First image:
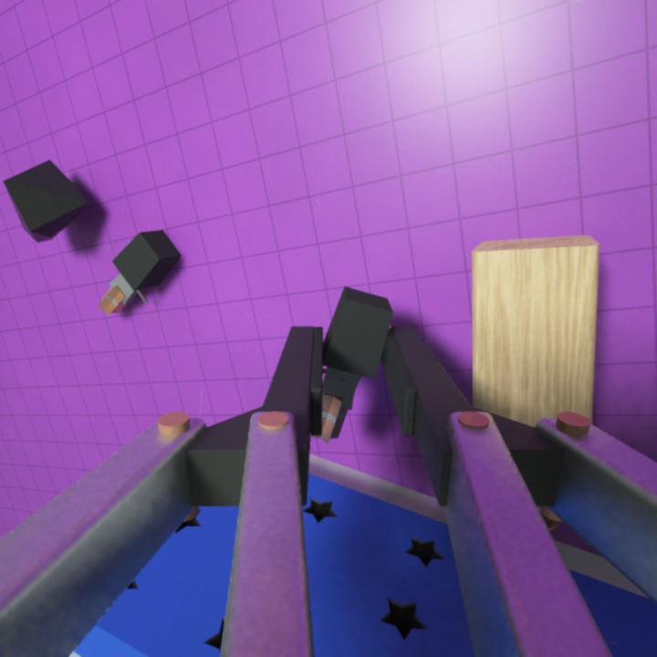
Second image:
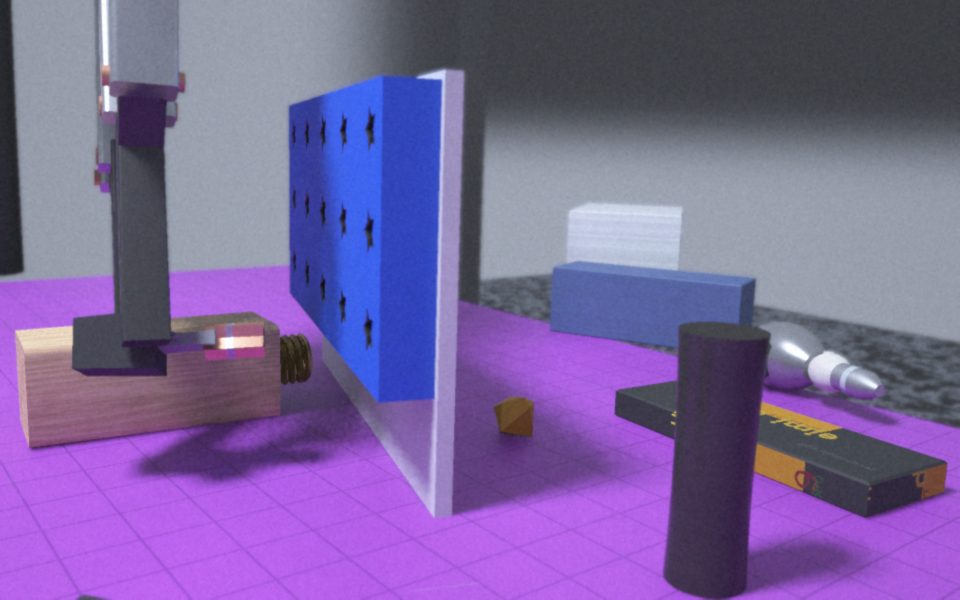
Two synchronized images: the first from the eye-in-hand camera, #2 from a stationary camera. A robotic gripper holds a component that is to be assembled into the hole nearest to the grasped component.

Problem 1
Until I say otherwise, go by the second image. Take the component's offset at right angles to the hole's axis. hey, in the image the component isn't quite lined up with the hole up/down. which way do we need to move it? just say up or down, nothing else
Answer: up

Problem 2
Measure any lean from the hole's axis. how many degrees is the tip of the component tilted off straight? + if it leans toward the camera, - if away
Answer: +10°

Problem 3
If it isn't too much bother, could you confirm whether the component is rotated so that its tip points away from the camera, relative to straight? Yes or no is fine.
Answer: No

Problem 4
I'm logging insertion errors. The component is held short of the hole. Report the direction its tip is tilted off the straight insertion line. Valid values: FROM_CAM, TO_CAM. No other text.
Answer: TO_CAM

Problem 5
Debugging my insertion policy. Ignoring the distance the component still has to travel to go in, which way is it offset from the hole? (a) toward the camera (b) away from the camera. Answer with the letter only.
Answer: a
